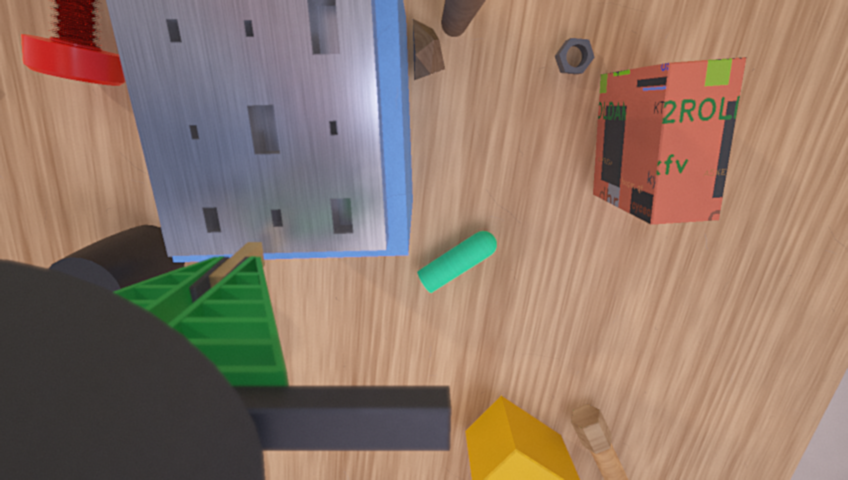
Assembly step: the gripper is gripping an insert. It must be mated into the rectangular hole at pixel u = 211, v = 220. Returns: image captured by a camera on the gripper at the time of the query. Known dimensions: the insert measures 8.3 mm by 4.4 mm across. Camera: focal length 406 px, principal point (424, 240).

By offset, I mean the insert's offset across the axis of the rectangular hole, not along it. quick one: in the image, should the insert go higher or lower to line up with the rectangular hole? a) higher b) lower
a
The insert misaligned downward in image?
Yes
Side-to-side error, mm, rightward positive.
15.1 mm
